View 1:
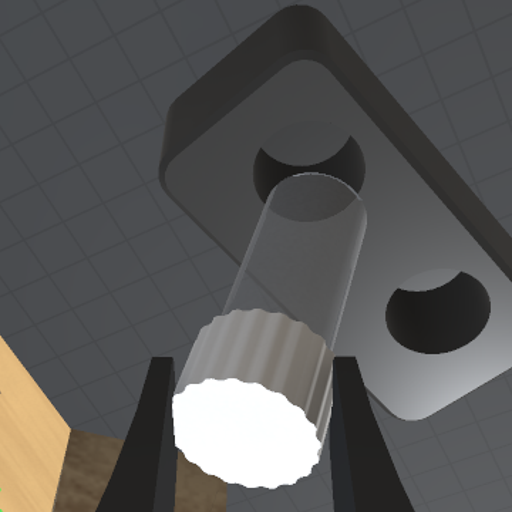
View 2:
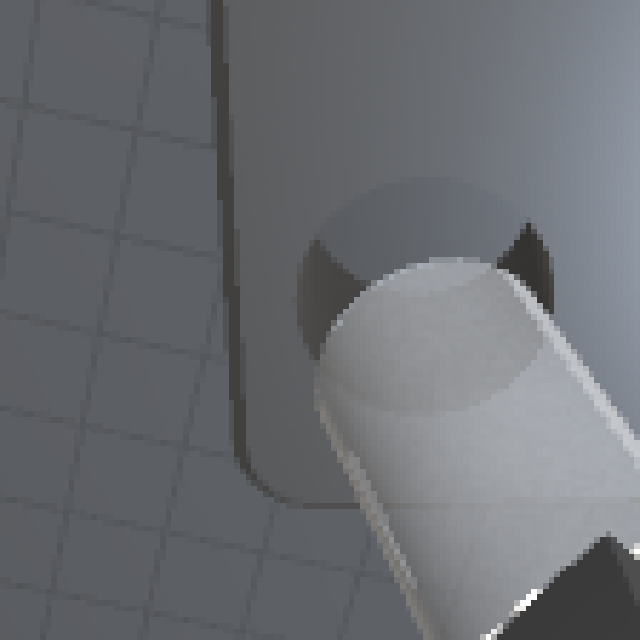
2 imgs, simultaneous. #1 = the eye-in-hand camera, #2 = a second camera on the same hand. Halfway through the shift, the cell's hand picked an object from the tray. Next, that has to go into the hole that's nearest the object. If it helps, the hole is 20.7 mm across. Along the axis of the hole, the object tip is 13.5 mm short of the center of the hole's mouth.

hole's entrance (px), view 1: [308, 172]
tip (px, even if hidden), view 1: [316, 212]
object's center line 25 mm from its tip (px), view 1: [286, 303]
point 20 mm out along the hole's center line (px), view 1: [314, 226]
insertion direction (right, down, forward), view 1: [0.07, -0.59, 0.81]
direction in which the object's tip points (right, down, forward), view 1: [0.30, -0.67, 0.68]
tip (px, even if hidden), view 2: [429, 363]
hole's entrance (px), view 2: [424, 301]
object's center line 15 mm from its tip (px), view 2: [493, 472]
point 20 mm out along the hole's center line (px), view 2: [430, 421]
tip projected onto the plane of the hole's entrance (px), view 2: [425, 286]
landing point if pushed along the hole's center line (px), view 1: [312, 177]
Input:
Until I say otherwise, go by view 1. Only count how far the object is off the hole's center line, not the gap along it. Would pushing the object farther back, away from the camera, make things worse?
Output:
Yes
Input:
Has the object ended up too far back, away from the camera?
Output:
Yes
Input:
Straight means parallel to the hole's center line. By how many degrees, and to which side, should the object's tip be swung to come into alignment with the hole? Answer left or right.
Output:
15 degrees, left
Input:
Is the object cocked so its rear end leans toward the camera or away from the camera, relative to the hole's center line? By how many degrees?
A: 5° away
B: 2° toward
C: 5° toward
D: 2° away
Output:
A
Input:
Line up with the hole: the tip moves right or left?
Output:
left
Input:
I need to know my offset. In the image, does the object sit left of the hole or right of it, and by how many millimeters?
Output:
Right of it, 1 mm
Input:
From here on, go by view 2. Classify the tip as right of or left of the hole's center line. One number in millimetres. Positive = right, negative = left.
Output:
0
